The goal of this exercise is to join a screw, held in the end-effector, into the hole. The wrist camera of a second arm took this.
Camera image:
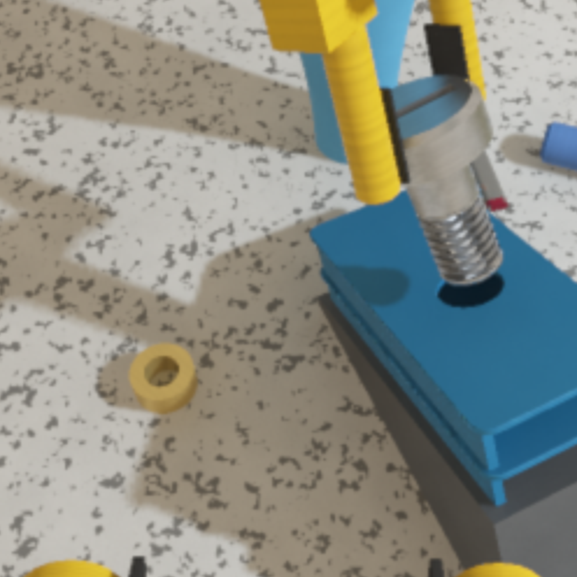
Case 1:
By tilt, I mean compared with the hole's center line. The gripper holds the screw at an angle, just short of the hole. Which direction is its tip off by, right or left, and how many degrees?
Right, 8 degrees

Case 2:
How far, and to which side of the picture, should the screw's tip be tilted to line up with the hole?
8° to the left

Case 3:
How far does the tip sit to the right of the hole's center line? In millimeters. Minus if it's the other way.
1.7

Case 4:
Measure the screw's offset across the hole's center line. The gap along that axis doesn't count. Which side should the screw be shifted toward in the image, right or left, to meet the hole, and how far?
Left, 1.7 mm

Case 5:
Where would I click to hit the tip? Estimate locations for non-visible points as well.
(472, 265)

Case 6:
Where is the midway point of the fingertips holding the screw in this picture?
(426, 145)

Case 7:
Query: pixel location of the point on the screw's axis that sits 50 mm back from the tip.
(418, 123)

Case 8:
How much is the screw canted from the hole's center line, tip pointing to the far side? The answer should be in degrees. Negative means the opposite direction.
1

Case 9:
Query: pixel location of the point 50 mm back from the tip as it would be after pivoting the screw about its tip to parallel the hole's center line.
(443, 115)

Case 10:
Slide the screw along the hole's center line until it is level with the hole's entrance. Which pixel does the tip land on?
(477, 296)

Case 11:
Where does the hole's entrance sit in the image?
(470, 286)

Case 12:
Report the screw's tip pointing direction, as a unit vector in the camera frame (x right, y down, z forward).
[0.33, 0.81, 0.49]

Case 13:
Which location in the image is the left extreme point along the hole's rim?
(436, 293)

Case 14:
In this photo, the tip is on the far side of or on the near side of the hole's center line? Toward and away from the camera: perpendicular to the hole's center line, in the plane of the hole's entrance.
Near side

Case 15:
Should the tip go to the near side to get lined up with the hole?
No

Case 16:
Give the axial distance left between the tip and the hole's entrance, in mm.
11.1 mm
